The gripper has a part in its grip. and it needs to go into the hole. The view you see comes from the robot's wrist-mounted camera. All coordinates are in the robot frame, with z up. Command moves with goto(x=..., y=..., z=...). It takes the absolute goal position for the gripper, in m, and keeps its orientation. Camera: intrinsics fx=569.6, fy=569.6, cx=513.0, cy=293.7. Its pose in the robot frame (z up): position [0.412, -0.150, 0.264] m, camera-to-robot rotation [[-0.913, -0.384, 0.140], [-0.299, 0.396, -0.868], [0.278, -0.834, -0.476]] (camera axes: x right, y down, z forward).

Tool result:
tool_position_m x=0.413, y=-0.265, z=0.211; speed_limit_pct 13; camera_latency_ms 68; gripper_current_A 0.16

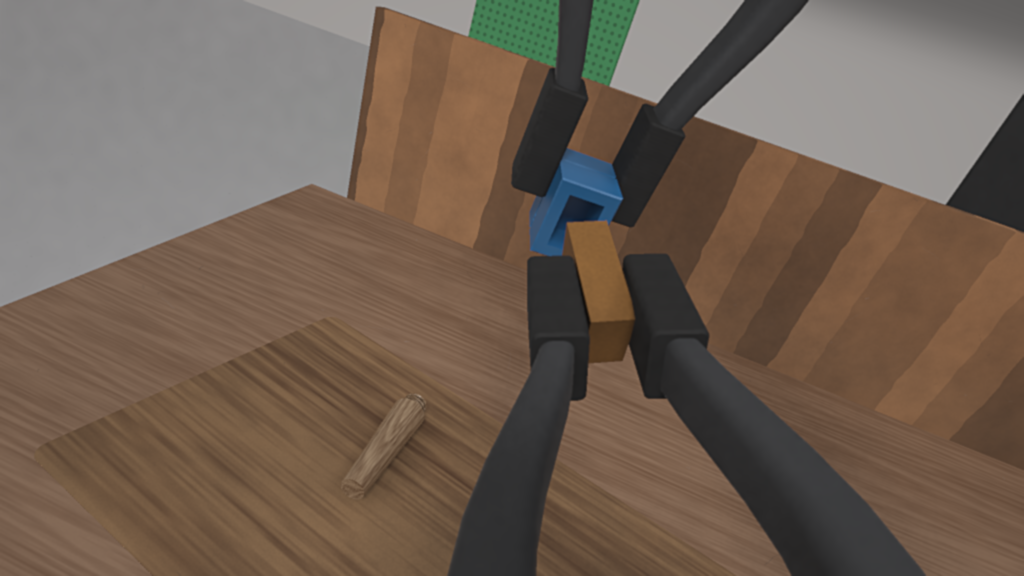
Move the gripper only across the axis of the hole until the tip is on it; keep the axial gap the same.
goto(x=0.412, y=-0.266, z=0.207)
